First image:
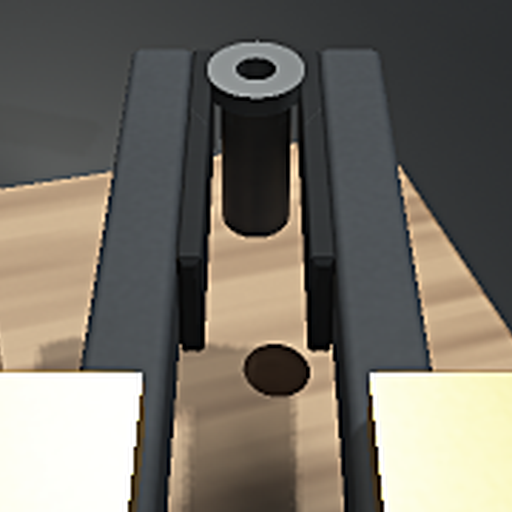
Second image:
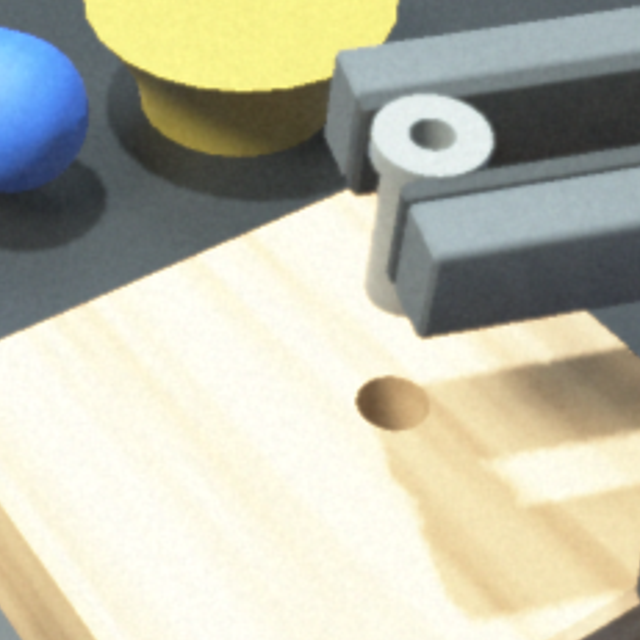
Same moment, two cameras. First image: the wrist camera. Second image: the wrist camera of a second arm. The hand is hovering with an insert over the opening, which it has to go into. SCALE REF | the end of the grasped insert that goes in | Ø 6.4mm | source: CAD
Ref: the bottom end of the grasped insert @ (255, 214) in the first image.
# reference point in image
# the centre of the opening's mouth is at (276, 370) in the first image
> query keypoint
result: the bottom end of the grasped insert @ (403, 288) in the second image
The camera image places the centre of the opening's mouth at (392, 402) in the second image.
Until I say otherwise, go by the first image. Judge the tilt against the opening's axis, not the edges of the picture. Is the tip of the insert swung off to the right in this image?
Yes.
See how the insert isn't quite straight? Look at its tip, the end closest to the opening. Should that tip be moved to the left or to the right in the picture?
Left
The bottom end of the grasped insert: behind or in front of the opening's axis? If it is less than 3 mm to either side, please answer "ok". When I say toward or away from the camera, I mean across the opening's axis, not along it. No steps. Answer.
ok
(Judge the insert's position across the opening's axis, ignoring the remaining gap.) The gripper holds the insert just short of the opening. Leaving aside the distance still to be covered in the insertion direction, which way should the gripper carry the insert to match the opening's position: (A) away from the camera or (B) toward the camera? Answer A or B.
B
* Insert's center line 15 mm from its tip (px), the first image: (255, 84)
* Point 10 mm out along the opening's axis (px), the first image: (285, 296)
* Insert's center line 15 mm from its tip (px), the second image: (429, 151)
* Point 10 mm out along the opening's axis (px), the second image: (403, 324)
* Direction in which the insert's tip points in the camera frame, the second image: [-0.02, 0.67, 0.75]
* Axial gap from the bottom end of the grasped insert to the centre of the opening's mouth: 18.0 mm
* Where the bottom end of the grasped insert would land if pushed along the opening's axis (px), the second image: (382, 435)
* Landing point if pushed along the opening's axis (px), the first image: (243, 351)
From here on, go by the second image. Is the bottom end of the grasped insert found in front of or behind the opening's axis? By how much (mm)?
In front, 4.0 mm
